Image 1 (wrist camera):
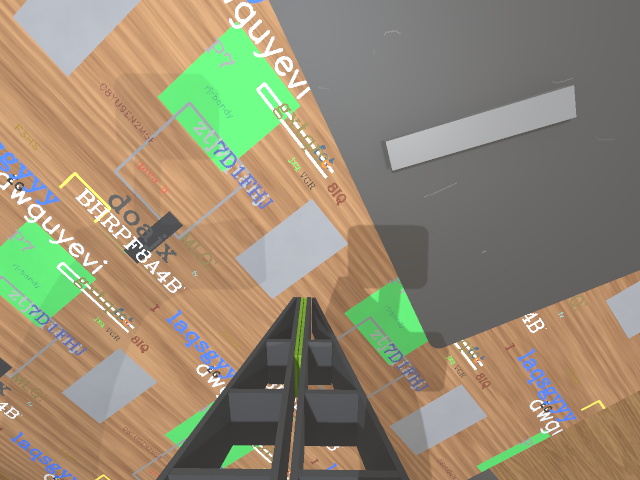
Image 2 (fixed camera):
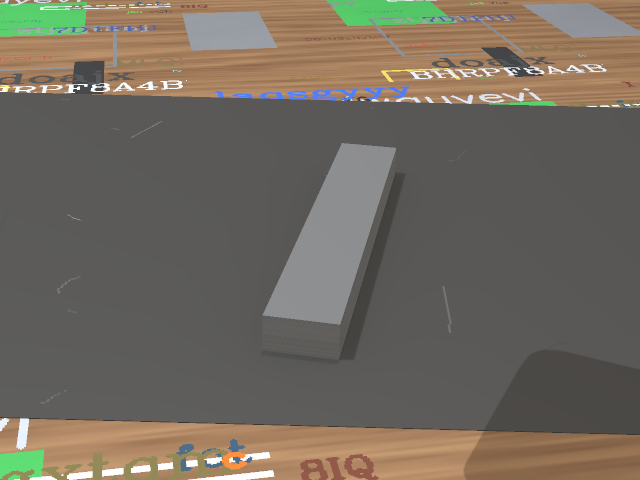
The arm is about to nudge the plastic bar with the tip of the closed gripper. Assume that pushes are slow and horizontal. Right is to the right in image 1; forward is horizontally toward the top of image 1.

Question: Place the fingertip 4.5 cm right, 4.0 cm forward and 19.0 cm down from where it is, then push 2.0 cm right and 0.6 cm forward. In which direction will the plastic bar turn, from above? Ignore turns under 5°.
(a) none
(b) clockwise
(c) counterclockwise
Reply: a
